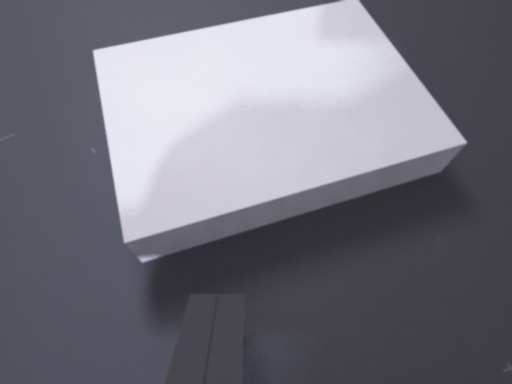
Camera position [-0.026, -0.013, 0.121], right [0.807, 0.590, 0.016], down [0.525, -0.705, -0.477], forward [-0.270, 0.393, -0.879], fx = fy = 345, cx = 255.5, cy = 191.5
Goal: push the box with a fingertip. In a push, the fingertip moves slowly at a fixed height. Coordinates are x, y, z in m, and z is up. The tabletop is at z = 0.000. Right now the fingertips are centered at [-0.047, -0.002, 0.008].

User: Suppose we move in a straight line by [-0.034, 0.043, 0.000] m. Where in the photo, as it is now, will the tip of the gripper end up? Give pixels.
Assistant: [221, 159]

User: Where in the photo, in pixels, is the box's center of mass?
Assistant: [265, 110]

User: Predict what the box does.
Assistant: It slides, and turns clockwise by about 15° (seen from above).
